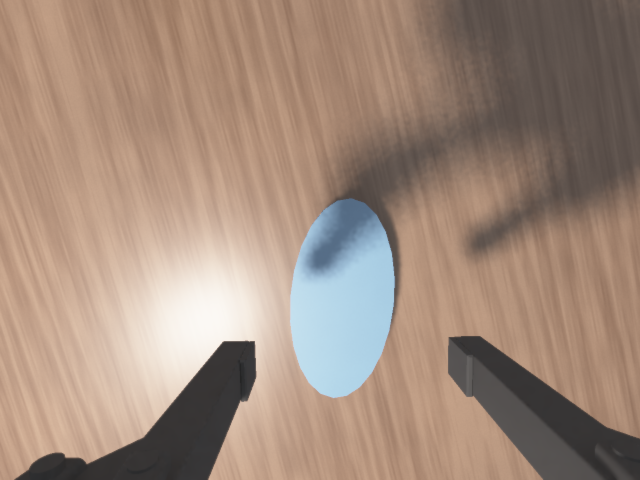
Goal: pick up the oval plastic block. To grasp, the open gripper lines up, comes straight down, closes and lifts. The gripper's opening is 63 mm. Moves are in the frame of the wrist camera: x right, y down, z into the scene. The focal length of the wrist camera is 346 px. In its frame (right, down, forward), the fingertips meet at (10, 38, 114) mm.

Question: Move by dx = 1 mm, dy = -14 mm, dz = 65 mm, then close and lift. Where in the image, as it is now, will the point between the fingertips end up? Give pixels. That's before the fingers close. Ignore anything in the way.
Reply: (341, 288)

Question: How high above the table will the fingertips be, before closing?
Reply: 10 mm

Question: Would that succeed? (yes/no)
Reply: yes
